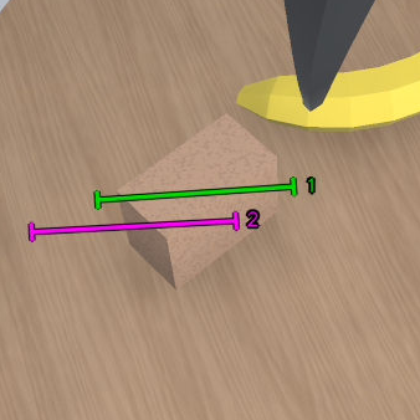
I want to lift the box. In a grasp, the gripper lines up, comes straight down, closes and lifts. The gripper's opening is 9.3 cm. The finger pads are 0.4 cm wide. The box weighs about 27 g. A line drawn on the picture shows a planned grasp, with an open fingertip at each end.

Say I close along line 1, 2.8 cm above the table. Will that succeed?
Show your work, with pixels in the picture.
Open fingertips: (97, 199) and (293, 186)
Way in: clear.
The fingers overlap it by 1.8 cm from their tips.
Width at the pads: 5.2 cm
Once gripped, the pads press on it about 20° from head-on.
Weight: about 27 g
Center of mass: (201, 201), 0.4 cm horizontally from the middle of where it's gripped
The pads can hold that.
Answer: Yes
